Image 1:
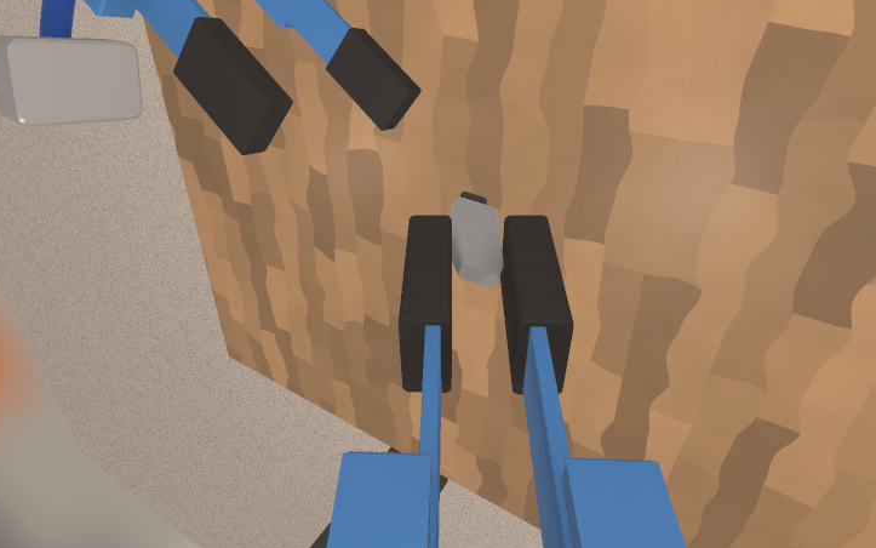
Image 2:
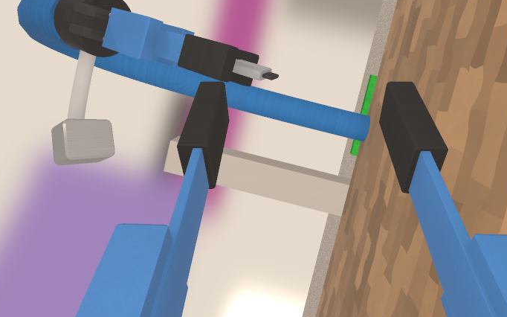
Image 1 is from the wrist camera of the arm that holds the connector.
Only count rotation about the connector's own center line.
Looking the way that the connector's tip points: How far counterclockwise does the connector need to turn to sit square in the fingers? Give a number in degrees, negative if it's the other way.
+20
